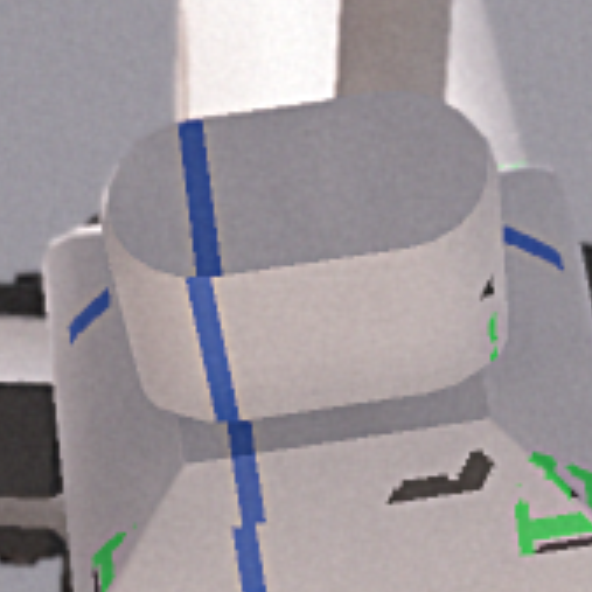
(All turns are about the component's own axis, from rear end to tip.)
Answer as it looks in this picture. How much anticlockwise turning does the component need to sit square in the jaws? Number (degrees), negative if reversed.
-11

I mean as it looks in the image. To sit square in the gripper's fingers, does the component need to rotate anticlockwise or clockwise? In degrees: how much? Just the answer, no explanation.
11 deg clockwise

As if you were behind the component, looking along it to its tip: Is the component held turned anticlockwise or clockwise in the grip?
Clockwise
